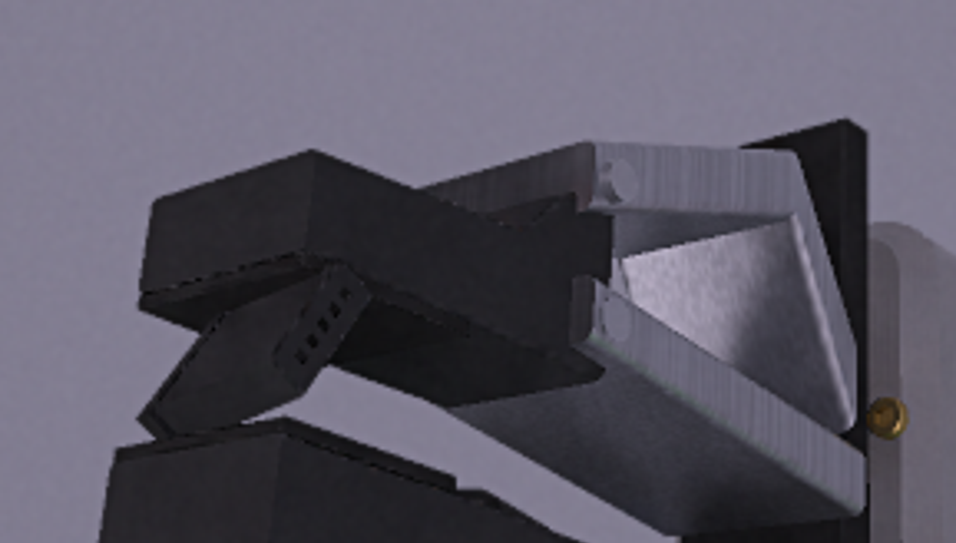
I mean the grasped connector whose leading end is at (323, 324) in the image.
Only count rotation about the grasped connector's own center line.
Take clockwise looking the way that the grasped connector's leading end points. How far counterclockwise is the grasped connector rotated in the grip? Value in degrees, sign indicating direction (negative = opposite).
+30.9
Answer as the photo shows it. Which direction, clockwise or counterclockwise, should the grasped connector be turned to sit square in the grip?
counterclockwise
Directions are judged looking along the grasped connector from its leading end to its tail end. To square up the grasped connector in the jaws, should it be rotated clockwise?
no
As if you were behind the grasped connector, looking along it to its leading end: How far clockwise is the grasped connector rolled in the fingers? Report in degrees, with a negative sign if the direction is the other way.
-30.9
